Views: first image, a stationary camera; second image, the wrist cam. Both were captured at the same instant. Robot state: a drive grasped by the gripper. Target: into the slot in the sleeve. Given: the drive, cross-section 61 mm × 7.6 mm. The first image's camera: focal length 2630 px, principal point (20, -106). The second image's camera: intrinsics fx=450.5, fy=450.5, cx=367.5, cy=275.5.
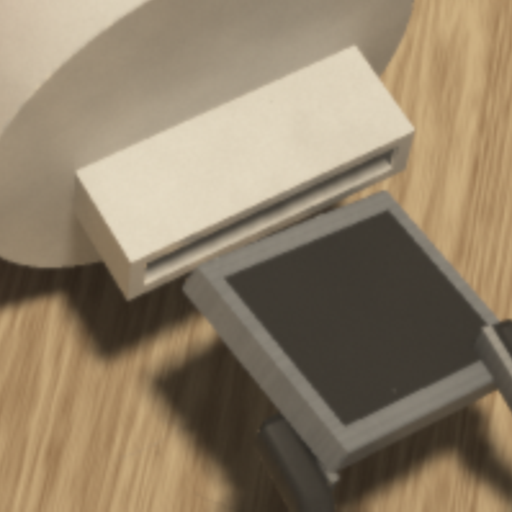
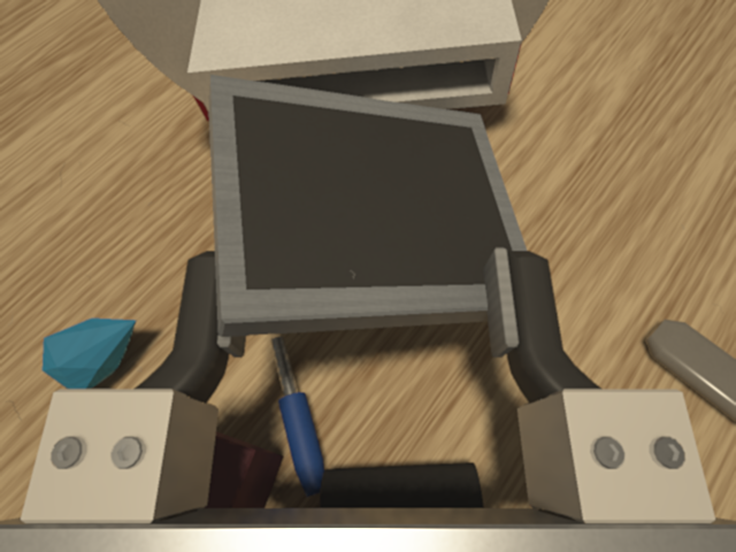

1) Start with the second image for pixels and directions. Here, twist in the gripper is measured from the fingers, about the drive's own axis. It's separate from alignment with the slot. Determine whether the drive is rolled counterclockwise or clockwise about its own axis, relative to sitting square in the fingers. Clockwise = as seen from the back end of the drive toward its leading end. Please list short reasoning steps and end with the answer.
Across its leading end, its midline runs from (211, 88) to (469, 124)
Square in the fingers, that would run from (218, 126) to (486, 90)
So it's rolled about 20° clockwise
=> clockwise
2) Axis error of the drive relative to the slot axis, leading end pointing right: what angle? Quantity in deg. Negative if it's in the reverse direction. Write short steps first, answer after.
Leading end at (355, 108)
30 mm back along its center line: (379, 225)
If it were straight, that would be at (358, 224)
The difference has a component of 21.1 px right
At about 5.15 px/mm, that's 21.1 / 5.15 = 4.1 mm
Its back end leans asin(4.1 / 30) = 8° that way, so its leading end points left
=> -8
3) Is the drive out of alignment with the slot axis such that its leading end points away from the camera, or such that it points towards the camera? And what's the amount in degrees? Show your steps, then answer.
If it were straight, the drive would be seen about 45° from end-on
It's seen about 47° from end-on
Its back end leans 47 - 45 = 2° away from the camera, so its leading end points towards the camera
=> 2 degrees towards
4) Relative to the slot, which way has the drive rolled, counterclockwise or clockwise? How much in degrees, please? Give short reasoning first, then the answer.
Across its leading end, its midline runs from (211, 88) to (469, 124)
Matched to the slot, that would run from (222, 134) to (489, 82)
So it's rolled about 25° clockwise
=> 25 degrees clockwise
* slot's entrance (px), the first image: (272, 214)
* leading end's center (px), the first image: (286, 236)
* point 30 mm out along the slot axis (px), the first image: (345, 326)
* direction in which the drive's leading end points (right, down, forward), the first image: [-0.58, -0.68, 0.45]
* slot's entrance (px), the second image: (355, 89)
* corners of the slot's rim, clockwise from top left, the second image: (214, 86), (496, 60), (490, 91), (228, 114)
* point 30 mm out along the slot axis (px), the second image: (358, 199)
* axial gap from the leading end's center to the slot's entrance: 5.8 mm
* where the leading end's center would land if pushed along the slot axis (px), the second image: (354, 88)
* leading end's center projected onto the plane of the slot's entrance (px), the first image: (272, 215)
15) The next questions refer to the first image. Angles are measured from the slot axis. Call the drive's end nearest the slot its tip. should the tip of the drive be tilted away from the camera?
yes
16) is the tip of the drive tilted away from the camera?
no
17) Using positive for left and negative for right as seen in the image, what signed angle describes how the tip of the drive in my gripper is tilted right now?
6°
